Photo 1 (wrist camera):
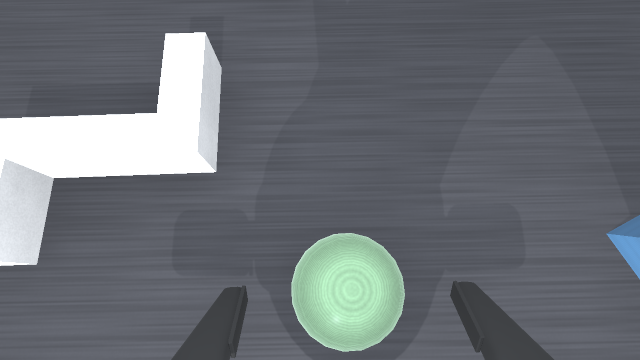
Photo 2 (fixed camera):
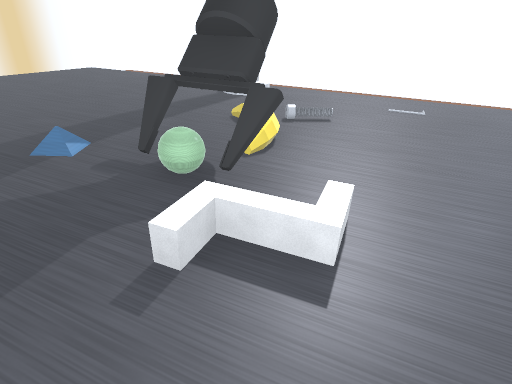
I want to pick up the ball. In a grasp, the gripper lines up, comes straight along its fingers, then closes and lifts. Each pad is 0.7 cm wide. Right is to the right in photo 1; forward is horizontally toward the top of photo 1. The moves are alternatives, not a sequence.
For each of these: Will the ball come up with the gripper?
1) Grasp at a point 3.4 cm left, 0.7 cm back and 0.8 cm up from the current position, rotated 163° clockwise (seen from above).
No
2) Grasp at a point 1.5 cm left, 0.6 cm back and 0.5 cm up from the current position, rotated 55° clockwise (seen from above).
No
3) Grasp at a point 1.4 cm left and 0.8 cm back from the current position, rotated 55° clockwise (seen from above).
No
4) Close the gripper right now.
Yes
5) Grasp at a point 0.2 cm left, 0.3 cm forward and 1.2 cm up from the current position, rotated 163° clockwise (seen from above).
Yes
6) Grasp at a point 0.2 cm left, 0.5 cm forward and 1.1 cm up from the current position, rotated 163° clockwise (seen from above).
Yes
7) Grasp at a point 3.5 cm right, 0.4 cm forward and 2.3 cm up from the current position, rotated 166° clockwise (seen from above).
No
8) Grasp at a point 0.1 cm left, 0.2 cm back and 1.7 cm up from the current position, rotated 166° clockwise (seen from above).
Yes
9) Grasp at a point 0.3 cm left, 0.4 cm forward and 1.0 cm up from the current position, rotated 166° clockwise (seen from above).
Yes
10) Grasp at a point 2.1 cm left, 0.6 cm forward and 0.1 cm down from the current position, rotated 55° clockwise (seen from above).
No
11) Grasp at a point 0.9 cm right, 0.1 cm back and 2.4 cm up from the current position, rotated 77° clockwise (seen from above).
No
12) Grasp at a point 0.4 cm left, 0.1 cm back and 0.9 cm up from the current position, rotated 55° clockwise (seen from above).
Yes
